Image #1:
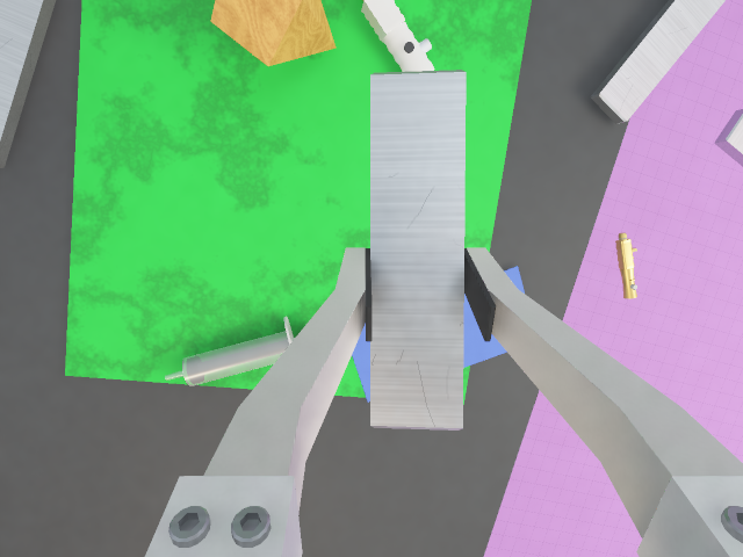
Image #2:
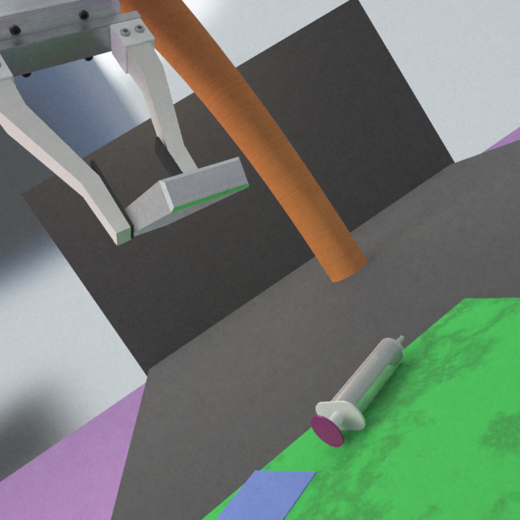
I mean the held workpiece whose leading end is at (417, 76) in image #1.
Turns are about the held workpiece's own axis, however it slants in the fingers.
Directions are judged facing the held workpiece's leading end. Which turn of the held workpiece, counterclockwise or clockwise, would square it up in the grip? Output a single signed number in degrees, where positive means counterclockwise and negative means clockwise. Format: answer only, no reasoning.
4.6

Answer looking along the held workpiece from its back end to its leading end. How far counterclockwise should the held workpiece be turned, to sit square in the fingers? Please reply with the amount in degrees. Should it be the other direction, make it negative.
-4.6
